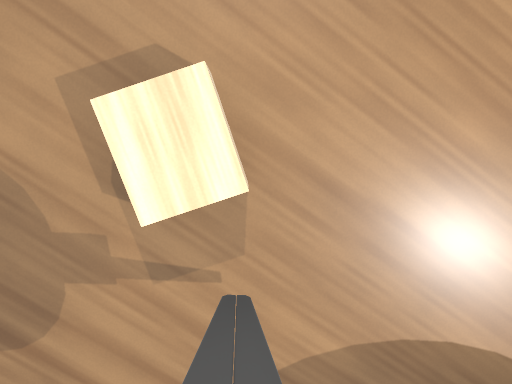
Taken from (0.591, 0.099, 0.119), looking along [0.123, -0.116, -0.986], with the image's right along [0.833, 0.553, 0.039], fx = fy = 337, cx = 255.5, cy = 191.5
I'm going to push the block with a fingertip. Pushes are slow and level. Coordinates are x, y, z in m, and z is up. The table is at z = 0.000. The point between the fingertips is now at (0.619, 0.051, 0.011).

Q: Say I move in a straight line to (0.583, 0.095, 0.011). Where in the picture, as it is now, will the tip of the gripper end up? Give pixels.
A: (214, 133)

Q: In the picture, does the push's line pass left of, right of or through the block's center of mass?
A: Right of it

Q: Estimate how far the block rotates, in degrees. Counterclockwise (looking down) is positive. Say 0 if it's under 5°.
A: 27

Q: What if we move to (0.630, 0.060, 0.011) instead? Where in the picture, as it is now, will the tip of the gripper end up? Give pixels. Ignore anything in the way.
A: (276, 295)

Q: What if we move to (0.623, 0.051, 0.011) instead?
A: (245, 303)
